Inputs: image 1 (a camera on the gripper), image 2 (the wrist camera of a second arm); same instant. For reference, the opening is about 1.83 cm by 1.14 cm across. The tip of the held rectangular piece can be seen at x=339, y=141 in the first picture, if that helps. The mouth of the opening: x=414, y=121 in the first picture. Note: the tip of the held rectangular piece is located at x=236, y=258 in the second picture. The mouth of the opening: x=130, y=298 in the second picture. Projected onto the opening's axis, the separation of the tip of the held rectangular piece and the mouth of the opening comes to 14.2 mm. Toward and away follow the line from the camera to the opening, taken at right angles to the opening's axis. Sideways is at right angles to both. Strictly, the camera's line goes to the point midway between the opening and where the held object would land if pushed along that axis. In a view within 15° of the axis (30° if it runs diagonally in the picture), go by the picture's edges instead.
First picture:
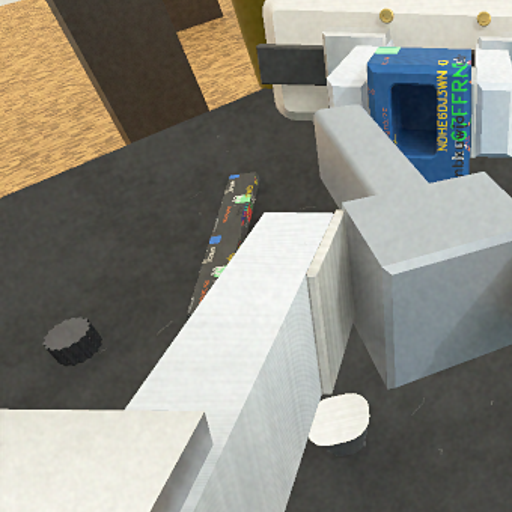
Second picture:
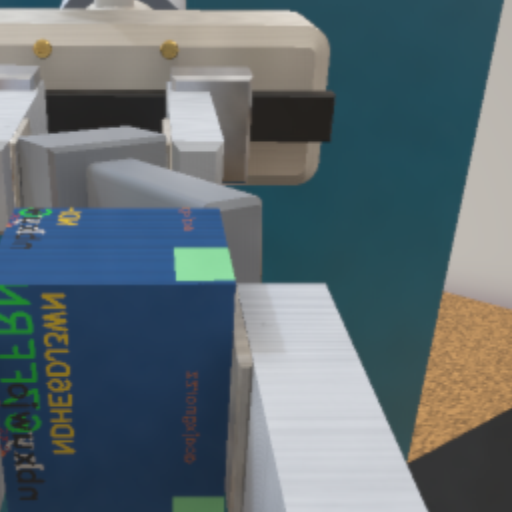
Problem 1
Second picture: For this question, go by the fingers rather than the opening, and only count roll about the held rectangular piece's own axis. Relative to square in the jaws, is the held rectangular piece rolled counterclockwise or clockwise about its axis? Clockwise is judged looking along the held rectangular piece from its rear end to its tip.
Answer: Clockwise

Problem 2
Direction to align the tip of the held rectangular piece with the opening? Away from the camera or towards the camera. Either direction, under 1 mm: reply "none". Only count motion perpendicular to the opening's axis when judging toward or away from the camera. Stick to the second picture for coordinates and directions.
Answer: Towards

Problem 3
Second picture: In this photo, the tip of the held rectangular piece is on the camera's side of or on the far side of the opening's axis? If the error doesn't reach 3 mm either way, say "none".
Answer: none

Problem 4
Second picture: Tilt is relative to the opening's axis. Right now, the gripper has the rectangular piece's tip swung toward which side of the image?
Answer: Right

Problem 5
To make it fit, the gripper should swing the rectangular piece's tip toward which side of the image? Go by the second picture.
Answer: Left

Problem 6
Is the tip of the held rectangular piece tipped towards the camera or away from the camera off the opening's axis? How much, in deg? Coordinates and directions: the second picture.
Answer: Towards, 6°

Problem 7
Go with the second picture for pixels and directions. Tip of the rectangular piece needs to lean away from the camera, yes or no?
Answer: Yes
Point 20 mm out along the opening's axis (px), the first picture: x=406, y=149
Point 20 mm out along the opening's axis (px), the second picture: x=133, y=239
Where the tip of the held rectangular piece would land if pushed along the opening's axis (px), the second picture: x=246, y=302
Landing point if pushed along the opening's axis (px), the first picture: x=351, y=122

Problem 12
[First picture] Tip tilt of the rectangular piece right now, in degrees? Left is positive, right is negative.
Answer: +29°
